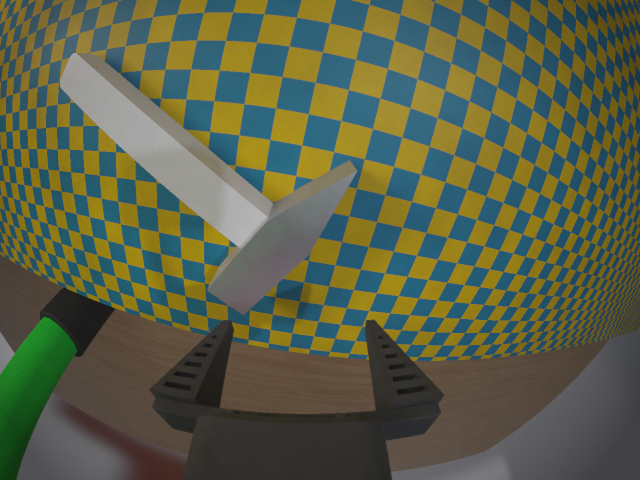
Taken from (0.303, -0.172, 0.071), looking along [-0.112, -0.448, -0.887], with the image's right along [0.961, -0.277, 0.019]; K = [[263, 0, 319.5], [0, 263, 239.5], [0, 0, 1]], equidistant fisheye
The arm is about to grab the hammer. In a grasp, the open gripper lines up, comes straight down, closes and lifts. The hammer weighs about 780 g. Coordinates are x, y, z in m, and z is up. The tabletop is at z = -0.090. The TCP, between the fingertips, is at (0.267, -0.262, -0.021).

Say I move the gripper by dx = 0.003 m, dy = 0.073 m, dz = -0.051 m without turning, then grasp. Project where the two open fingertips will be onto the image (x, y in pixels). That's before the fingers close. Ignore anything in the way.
(209, 166) and (328, 160)

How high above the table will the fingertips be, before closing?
0.018 m

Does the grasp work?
No
